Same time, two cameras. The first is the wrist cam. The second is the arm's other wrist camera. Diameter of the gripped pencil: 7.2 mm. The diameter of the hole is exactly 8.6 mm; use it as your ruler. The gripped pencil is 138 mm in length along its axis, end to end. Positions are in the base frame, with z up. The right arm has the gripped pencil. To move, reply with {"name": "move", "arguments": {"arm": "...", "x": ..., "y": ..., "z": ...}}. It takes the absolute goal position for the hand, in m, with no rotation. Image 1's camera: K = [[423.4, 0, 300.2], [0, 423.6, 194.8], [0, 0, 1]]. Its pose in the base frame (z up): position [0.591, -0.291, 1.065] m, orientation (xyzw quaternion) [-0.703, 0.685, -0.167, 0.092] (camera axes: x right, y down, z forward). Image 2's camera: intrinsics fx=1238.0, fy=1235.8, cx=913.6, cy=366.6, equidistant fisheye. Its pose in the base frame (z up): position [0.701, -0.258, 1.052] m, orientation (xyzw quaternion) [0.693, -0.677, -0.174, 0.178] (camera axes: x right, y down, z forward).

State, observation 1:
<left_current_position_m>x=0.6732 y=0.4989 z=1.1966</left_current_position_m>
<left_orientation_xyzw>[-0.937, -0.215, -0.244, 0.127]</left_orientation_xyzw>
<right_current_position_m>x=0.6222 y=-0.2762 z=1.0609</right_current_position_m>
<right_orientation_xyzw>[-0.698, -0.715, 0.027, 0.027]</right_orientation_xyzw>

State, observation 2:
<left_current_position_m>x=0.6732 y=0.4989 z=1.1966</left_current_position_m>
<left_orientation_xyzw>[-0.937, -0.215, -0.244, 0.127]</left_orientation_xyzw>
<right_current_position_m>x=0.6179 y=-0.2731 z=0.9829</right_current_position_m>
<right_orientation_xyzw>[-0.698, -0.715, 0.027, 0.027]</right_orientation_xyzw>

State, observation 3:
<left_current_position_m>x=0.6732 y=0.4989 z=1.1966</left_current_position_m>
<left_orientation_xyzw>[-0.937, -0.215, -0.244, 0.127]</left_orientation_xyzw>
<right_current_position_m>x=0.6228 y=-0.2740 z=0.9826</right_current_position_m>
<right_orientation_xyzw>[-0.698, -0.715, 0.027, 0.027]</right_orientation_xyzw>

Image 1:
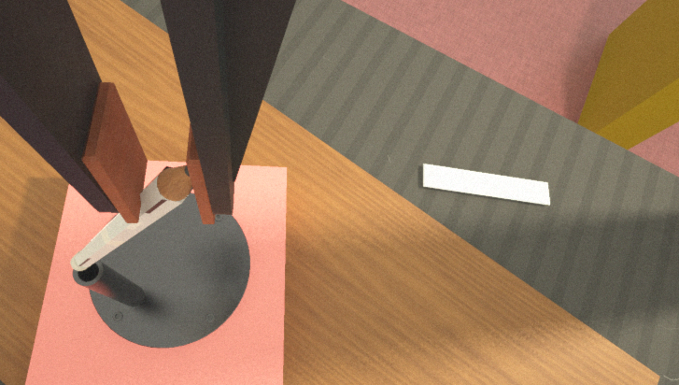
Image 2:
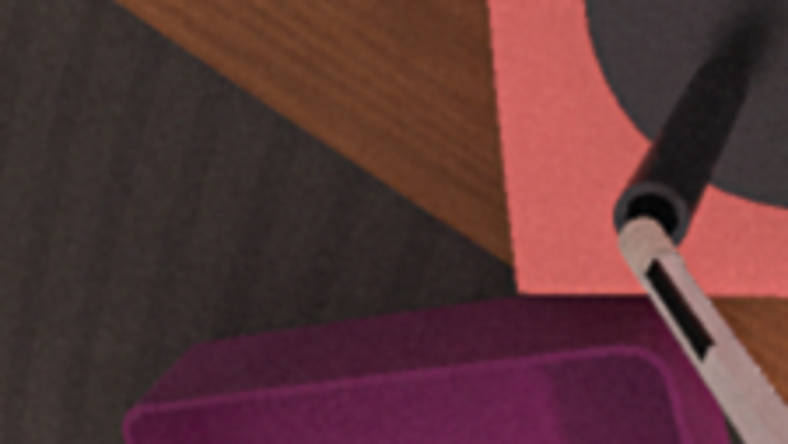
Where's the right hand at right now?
x=0.6228 y=-0.2740 z=0.9826
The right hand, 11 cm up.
{"name": "move", "arguments": {"arm": "right", "x": 0.6228, "y": -0.2740, "z": 1.0926}}
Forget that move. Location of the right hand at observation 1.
x=0.6222 y=-0.2762 z=1.0609
